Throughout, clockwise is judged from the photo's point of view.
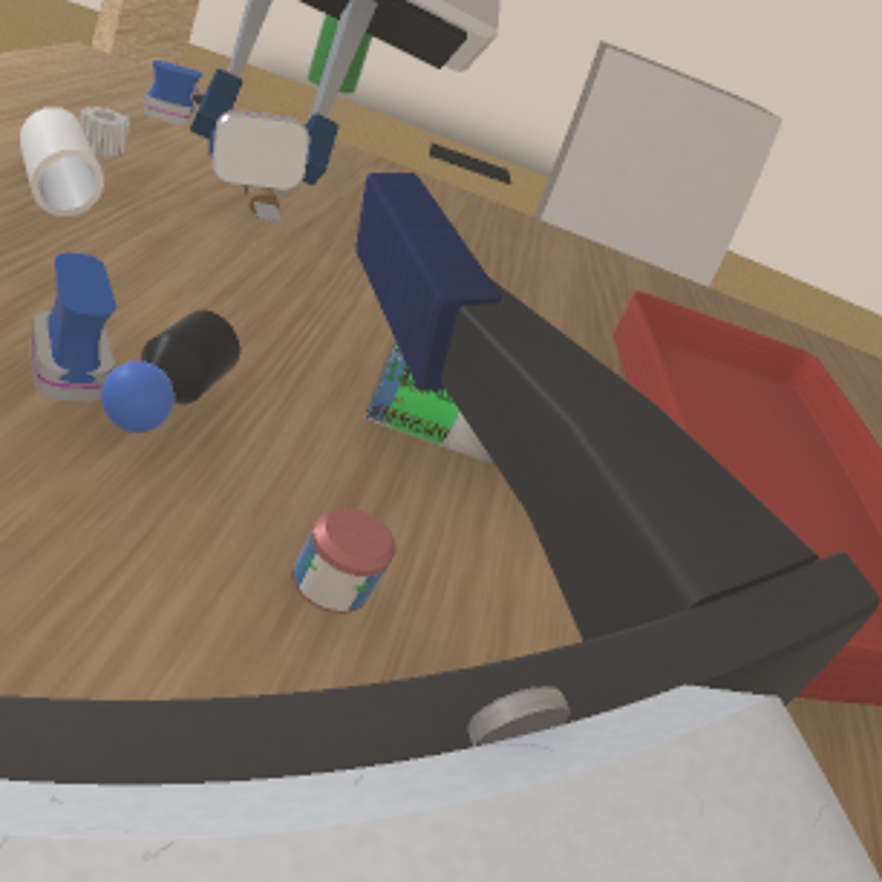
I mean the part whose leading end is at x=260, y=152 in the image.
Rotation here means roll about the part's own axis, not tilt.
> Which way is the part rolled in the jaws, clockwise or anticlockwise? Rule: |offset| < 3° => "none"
anticlockwise
